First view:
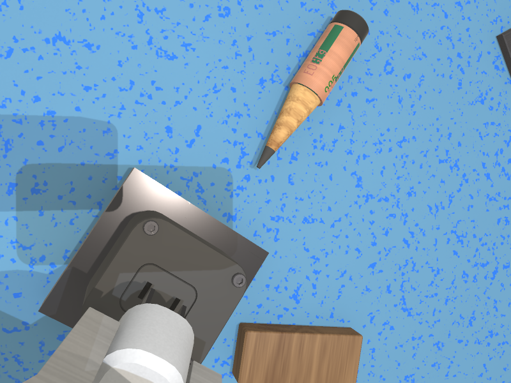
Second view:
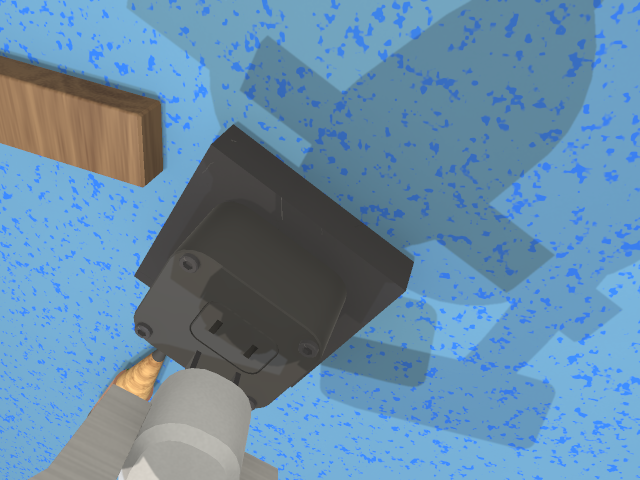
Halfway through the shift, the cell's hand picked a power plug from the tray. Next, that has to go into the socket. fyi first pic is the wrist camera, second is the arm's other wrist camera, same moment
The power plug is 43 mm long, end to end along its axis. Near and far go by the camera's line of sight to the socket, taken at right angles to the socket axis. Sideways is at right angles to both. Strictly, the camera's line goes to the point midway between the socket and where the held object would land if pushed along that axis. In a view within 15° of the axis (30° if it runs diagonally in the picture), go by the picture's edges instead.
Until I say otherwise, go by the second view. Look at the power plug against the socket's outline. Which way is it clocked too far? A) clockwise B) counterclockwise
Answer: B
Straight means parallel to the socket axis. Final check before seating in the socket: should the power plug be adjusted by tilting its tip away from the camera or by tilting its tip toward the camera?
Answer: It should be adjusted by tilting its tip 22° toward the camera.
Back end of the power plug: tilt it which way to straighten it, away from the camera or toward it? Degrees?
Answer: Away from the camera, 22°
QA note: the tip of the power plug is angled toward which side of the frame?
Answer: Left
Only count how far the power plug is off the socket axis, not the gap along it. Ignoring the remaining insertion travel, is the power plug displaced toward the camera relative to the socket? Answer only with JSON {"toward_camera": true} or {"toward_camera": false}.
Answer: {"toward_camera": false}
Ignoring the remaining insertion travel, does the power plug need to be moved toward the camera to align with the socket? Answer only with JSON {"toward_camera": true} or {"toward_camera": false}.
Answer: {"toward_camera": true}
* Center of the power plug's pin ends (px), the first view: [165, 303]
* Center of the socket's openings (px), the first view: [159, 298]
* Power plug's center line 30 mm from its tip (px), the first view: [145, 361]
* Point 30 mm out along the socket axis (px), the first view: [168, 325]
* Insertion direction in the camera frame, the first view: [-0.30, -0.05, 0.95]
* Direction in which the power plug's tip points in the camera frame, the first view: [0.00, -0.33, 0.94]
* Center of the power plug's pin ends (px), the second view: [213, 369]
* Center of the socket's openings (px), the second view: [233, 339]
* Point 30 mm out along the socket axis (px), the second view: [183, 421]
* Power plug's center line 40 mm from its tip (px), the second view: [179, 472]
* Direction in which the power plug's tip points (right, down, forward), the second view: [0.00, -0.33, 0.94]
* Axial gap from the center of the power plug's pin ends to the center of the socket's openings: 11.1 mm
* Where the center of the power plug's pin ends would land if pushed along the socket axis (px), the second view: [230, 342]
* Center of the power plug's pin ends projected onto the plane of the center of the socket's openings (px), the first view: [162, 294]
